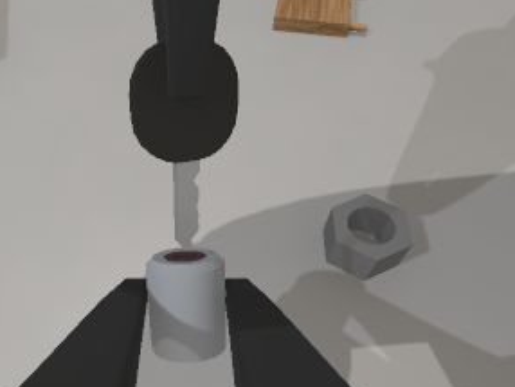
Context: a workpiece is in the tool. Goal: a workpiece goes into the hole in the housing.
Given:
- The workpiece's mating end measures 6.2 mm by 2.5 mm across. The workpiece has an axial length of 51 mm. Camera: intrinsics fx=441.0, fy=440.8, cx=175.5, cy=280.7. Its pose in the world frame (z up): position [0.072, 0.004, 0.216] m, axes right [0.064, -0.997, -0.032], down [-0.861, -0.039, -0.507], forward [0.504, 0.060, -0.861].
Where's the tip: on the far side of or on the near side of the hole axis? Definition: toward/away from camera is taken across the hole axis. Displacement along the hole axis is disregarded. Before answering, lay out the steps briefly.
Tip at (187, 247), hole at (184, 256)
Gap along the axis ≈ 3.3 mm
Pushed straight in, it lands at (187, 259)
Its miss has a component of 3.4 px to the near side
Scale that way ≈ 0.93 px/mm
Offset = 3.4 / 0.93 = 3.7 mm
Final answer: Near side
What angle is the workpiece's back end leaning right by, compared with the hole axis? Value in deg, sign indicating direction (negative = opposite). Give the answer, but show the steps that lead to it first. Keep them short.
Tip at (187, 247)
30 mm back along its center line: (186, 135)
If it were straight, that would be at (182, 133)
The difference has a component of 3.5 px right
At about 4.02 px/mm, that's 3.5 / 4.02 = 0.9 mm
Its back end leans asin(0.9 / 30) = 2° that way, so its tip points left
Final answer: 2
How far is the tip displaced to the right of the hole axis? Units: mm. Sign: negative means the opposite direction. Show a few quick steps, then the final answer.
Tip at (187, 247), hole at (184, 256)
Gap along the axis ≈ 3.3 mm
Pushed straight in, it lands at (187, 259)
Its miss has a component of 2.4 px right
Scale that way ≈ 3.54 px/mm
Offset = 2.4 / 3.54 = 0.7 mm
Final answer: 0.7
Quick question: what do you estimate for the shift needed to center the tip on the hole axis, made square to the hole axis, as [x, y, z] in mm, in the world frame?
[2.7, 0.9, -2.4]
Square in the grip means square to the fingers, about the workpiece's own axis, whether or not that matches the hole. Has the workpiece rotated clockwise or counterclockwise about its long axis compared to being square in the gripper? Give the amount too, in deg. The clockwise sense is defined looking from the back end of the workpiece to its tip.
Hard to tell from this view: probably between 7 degrees clockwise and 30 degrees counterclockwise. A closer look or another angle would help.
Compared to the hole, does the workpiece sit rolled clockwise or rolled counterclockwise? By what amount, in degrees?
Unclear from this view: probably between 4 degrees clockwise and 33 degrees counterclockwise. A closer look or another angle would help.
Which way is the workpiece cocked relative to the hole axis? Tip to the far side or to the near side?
Far side
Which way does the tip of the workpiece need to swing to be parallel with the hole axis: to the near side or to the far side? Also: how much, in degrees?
12 degrees to the near side
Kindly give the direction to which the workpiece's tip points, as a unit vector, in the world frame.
[-0.49, -0.02, -0.87]
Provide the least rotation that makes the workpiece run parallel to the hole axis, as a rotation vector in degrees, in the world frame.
[-2, 12, 1]
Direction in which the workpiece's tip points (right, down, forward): [0.02, 0.87, 0.50]
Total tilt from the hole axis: 12 degrees
